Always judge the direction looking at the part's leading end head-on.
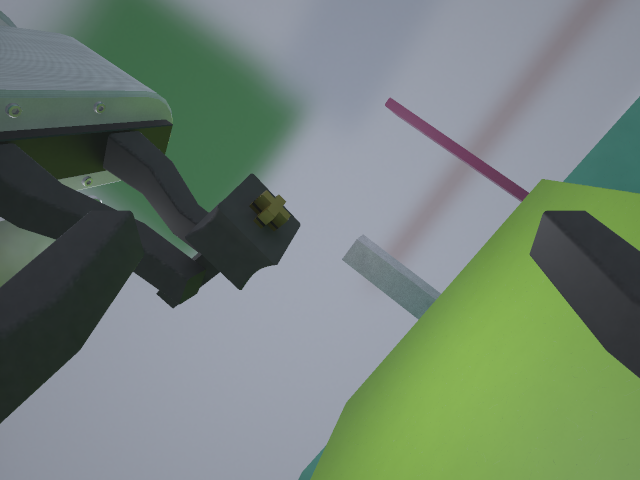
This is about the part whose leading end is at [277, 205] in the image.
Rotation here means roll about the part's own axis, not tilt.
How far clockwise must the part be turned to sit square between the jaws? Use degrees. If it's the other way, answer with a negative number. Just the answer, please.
15
